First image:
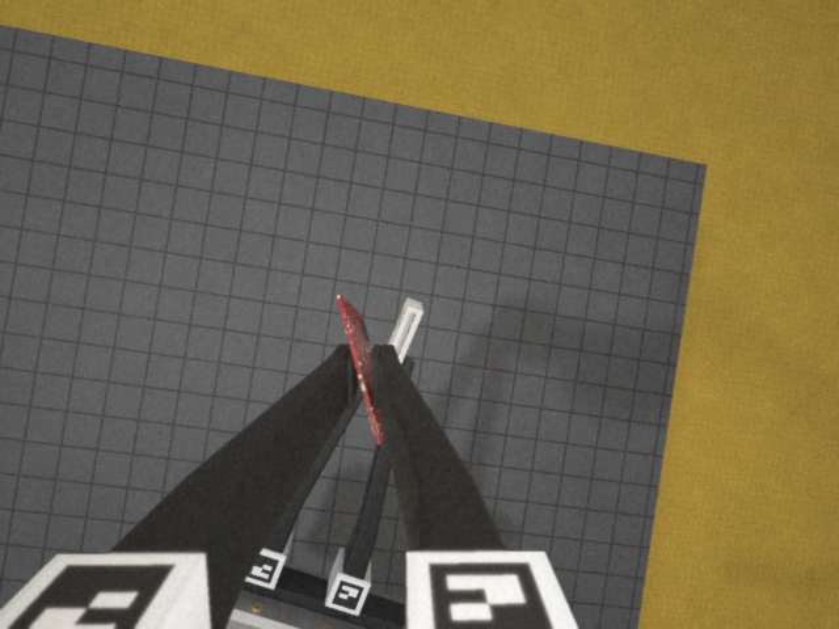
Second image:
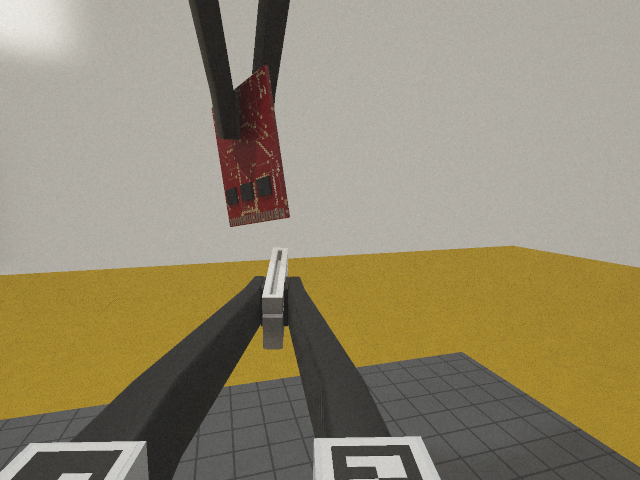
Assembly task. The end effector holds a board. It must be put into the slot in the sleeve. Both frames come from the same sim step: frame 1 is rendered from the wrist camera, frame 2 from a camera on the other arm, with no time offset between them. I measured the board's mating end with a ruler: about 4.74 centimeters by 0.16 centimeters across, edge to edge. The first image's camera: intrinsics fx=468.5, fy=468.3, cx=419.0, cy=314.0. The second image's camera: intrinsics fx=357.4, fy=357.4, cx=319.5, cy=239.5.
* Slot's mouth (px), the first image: (394, 360)
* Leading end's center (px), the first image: (375, 368)
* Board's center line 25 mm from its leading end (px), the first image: (368, 368)
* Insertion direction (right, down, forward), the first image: [-0.04, -0.20, 0.98]
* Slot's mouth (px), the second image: (277, 268)
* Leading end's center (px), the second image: (256, 222)
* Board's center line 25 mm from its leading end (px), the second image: (247, 163)
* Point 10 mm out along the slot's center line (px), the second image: (276, 247)
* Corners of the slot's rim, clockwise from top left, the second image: (277, 249), (282, 249), (275, 294), (269, 294)
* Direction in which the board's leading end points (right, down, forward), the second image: [0.14, 0.99, 0.06]
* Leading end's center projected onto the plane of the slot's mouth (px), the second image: (257, 268)
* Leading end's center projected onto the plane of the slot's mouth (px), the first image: (377, 354)

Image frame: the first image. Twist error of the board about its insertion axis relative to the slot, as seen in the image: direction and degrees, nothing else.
counterclockwise 38°

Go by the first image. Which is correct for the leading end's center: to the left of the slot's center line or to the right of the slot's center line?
Left

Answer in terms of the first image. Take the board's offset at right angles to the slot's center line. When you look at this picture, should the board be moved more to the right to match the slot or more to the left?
right

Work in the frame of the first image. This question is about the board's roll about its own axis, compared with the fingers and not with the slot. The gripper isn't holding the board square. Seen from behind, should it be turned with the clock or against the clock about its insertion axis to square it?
It should be turned with the clock.

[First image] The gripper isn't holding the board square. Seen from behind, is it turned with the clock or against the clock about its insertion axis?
It's turned against the clock.

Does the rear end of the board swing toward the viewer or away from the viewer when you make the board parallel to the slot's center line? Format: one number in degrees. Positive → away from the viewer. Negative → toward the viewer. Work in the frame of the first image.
18

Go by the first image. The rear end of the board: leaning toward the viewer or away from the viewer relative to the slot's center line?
Toward

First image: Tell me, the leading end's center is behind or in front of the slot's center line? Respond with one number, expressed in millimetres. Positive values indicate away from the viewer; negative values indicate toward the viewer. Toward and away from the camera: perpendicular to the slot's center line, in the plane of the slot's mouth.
-2.1

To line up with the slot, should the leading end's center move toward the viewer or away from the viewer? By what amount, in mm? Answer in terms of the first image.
Away, 2.1 mm

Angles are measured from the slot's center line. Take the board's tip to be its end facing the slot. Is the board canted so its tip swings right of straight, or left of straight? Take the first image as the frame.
Right

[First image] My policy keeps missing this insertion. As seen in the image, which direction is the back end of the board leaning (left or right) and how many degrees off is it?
Left, 4 degrees
